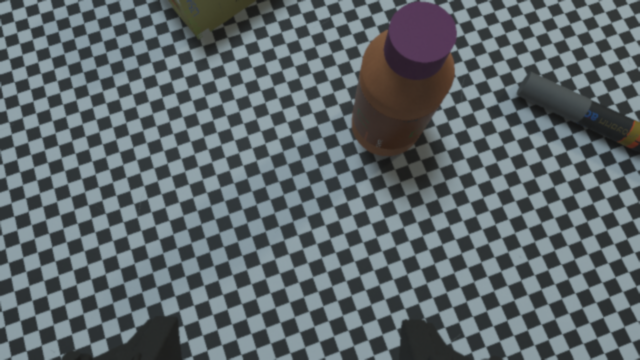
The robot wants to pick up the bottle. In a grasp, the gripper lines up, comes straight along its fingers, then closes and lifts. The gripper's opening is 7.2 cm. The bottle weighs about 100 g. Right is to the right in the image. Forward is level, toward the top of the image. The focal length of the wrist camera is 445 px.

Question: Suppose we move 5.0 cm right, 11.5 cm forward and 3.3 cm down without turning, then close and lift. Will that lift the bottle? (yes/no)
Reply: yes

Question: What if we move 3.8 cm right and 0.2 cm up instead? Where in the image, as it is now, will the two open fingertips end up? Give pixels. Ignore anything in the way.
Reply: (295, 348) and (516, 351)

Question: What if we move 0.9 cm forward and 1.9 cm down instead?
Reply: (198, 316) and (389, 318)

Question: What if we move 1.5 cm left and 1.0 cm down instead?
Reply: (148, 343) and (352, 346)

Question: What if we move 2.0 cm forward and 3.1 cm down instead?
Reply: (208, 286) and (384, 288)
